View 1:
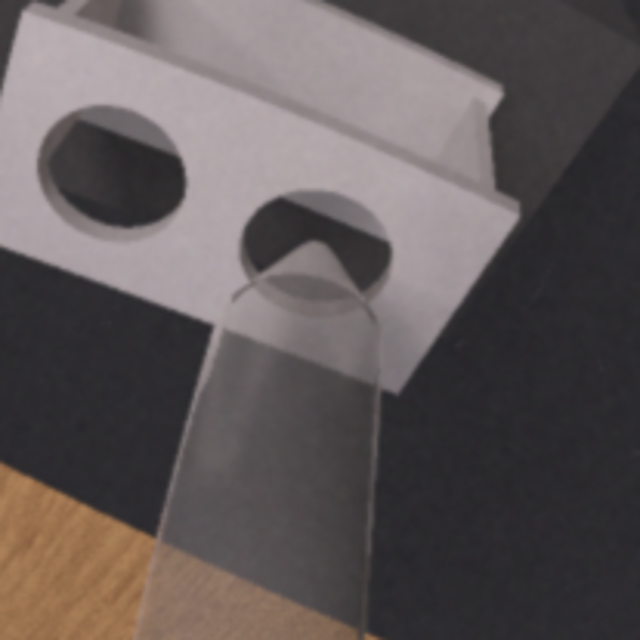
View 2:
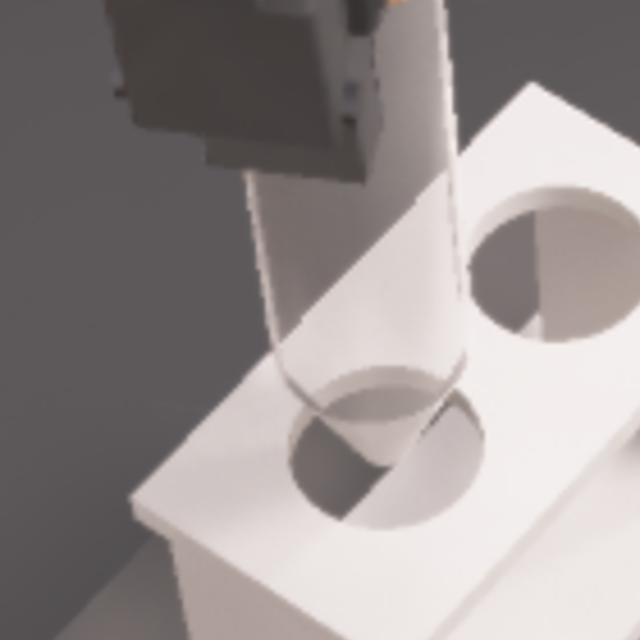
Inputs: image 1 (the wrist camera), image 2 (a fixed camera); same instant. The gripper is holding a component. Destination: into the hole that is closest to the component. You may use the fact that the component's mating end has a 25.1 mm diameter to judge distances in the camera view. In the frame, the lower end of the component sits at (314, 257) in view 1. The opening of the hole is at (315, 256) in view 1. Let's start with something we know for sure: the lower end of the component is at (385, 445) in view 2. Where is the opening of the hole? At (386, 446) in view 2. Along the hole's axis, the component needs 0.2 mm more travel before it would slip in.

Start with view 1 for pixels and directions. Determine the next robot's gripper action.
It's lined up and straight, so slide it straight in.
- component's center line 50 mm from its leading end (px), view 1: (274, 484)
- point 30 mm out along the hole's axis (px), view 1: (292, 376)
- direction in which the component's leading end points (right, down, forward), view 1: [0.00, -0.74, 0.68]
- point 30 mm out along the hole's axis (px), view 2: (368, 304)
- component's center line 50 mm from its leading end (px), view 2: (355, 200)
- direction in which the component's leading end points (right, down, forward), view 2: [0.02, 0.42, 0.91]
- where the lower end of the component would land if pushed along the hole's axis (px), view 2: (385, 446)
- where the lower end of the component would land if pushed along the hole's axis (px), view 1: (315, 256)
